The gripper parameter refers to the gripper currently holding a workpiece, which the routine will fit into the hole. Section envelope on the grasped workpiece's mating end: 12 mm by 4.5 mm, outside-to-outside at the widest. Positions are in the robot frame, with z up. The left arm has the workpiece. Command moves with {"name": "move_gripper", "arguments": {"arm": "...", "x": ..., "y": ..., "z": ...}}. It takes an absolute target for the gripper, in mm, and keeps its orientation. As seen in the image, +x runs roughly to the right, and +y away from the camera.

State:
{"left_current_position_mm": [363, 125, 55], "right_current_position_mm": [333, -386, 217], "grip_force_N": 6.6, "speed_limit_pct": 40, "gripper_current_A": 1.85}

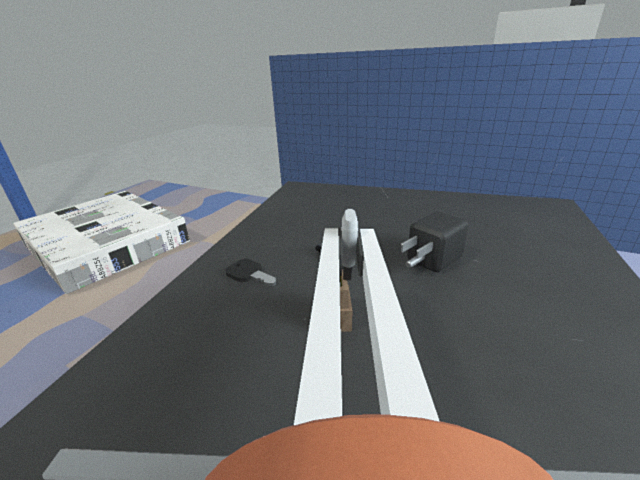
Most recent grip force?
6.6 N
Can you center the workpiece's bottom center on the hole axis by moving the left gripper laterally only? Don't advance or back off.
{"name": "move_gripper", "arguments": {"arm": "left", "x": 356, "y": 122, "z": 55}}
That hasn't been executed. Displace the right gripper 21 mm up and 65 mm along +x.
{"name": "move_gripper", "arguments": {"arm": "right", "x": 398, "y": -386, "z": 238}}
